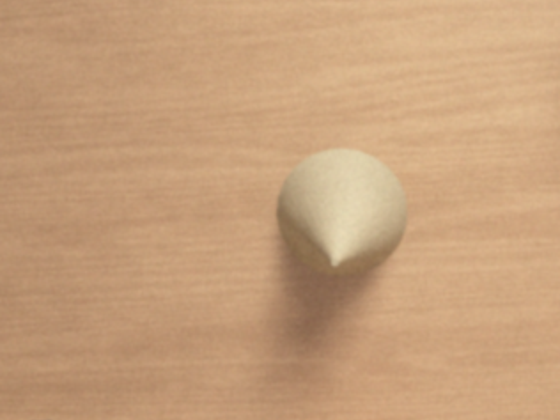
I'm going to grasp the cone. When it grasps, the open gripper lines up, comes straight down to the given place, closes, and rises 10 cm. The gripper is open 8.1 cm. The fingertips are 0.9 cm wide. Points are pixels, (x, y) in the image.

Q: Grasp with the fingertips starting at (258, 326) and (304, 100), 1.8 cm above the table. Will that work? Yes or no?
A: No
